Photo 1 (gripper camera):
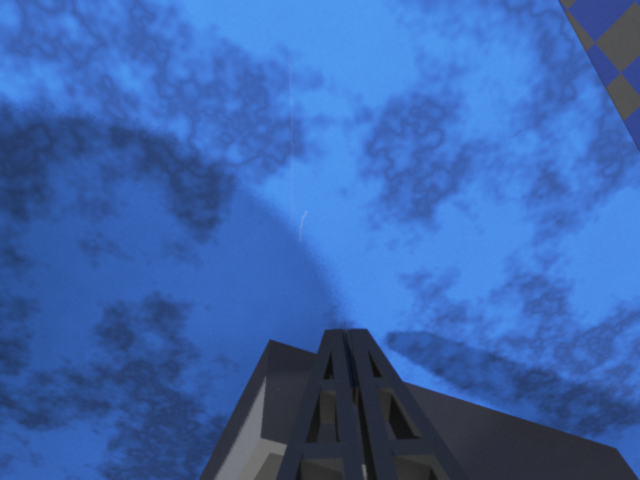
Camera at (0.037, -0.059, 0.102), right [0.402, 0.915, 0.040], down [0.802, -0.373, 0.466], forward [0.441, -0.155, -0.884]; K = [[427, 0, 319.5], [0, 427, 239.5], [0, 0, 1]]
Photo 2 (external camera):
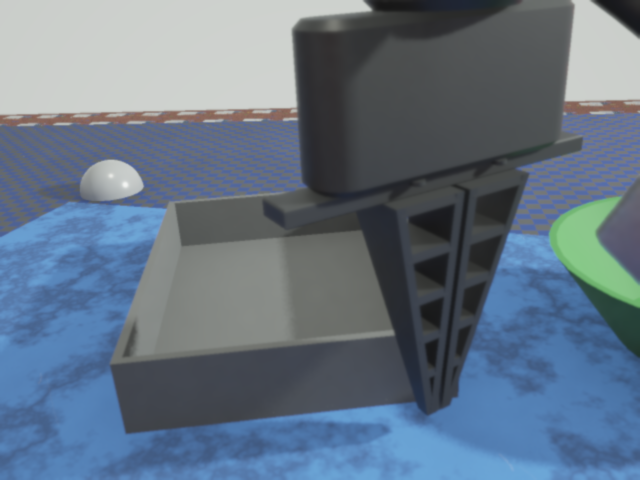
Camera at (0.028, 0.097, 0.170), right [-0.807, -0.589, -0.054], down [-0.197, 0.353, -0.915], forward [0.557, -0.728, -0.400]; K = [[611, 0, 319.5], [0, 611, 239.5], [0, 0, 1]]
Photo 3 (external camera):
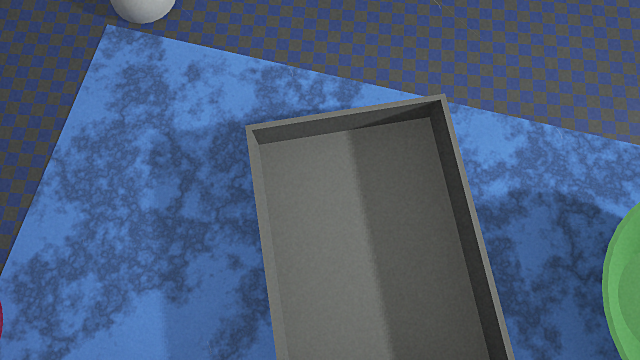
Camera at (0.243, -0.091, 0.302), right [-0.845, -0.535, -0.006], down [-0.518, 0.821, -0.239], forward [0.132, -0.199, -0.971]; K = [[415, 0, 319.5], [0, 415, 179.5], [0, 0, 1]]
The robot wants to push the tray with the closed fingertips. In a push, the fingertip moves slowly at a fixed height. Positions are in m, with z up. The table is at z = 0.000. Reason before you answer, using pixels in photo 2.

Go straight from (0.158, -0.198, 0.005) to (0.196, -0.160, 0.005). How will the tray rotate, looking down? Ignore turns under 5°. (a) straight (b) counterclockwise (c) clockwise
Center of mass: (282, 289)
Path: (455, 276) to (363, 287)
The line of the push goes through the center of mass.
That leaves almost no lever to turn it.
Answer: a
